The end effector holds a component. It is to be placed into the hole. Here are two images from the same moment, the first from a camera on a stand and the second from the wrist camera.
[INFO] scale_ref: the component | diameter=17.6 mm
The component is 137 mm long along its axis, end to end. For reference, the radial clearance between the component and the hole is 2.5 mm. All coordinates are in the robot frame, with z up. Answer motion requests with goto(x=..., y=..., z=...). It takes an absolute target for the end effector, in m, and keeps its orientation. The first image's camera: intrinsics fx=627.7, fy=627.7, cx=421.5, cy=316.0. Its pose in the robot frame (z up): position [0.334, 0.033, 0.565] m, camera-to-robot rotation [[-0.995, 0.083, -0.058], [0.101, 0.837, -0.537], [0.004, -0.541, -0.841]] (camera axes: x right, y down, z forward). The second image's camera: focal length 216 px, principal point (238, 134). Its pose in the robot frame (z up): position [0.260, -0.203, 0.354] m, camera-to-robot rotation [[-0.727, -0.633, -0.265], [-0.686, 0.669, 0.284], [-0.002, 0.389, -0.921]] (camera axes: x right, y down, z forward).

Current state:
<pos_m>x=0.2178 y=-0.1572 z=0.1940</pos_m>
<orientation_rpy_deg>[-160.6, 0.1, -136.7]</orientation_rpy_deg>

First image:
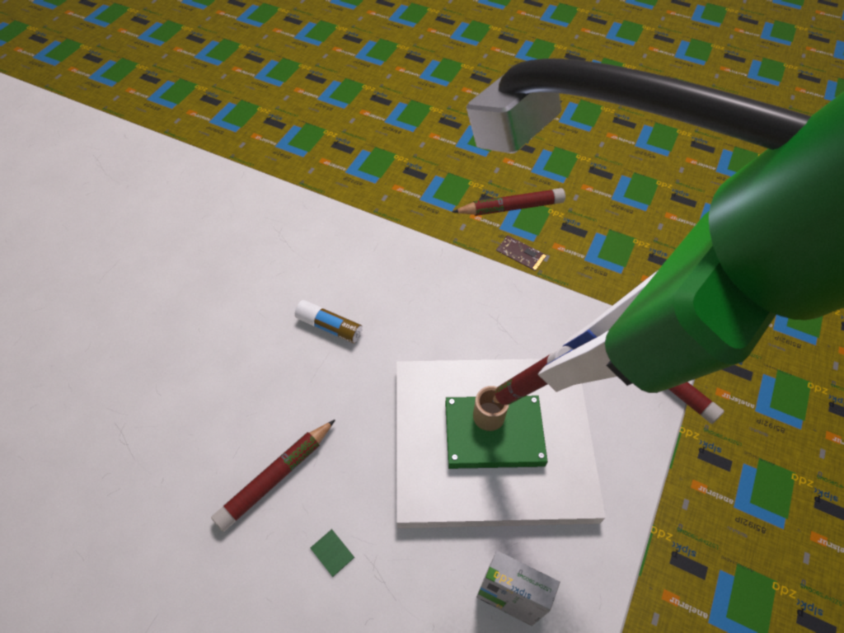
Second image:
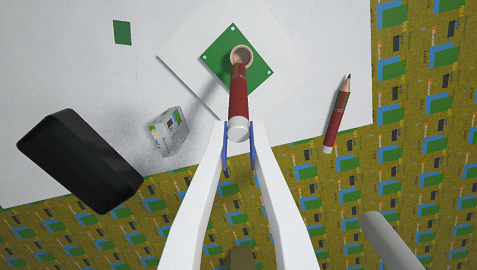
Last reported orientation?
[-160.6, 0.1, -136.7]
